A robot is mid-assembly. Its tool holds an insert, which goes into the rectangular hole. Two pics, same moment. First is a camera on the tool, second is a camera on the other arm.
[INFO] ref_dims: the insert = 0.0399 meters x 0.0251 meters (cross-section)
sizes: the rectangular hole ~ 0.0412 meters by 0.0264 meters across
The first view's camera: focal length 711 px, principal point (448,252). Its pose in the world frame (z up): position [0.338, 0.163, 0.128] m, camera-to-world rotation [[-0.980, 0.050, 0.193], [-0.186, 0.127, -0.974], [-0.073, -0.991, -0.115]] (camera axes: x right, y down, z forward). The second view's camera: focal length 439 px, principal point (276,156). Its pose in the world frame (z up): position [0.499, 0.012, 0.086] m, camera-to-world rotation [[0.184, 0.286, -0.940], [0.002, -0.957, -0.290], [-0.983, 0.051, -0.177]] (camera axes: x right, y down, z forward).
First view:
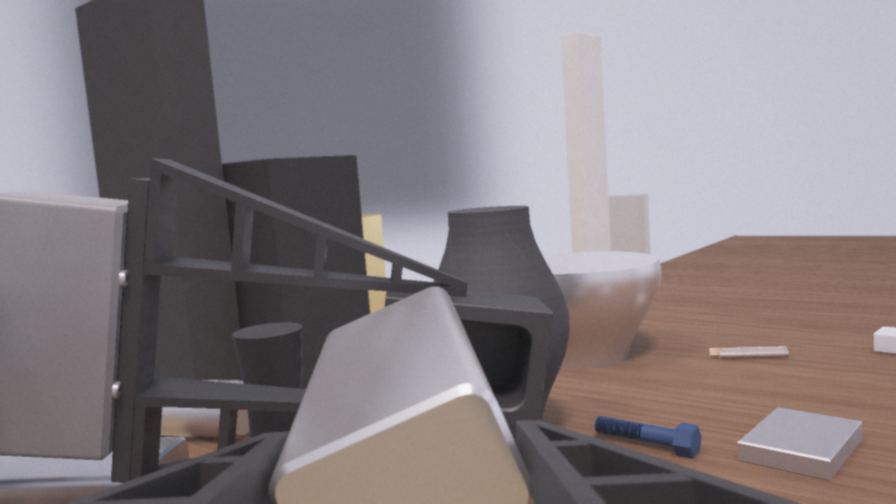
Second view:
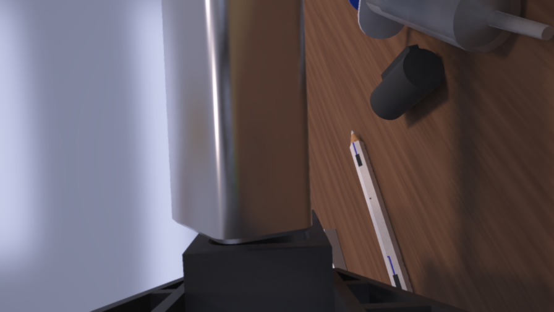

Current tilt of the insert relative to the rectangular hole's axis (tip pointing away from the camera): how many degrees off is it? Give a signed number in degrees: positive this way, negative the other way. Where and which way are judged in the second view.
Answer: -0.9
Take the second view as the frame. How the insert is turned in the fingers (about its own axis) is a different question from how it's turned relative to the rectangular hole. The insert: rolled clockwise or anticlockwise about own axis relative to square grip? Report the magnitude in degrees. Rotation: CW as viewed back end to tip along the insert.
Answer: 21.5 deg anticlockwise
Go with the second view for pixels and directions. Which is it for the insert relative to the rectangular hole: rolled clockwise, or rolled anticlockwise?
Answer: Anticlockwise
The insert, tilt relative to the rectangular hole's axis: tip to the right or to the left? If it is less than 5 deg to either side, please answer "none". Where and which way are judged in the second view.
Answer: none
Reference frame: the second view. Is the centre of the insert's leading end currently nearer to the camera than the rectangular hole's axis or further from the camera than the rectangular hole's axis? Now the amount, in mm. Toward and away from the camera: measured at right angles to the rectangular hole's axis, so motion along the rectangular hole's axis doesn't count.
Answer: 20.2 mm nearer
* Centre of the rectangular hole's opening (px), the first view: (463,364)
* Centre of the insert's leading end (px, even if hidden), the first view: (398,345)
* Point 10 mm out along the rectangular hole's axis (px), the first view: (466,373)
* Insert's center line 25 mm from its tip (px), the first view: (399,368)
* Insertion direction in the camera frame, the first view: [-0.06, -0.11, 0.99]
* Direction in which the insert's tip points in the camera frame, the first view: [-0.08, -0.11, 0.99]
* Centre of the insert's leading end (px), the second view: (236,225)
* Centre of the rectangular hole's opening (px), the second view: (260,226)
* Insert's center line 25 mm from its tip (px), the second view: (232,129)
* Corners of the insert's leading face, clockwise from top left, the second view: (173,221), (245,211), (313,230), (224,245)
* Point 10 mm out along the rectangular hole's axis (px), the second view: (259,194)
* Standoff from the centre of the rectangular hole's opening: 5.0 mm
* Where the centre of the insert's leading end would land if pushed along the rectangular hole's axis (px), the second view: (237,244)
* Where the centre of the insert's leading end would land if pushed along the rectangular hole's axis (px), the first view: (398,341)
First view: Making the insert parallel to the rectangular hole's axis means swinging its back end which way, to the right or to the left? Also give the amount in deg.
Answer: 0.9 deg left
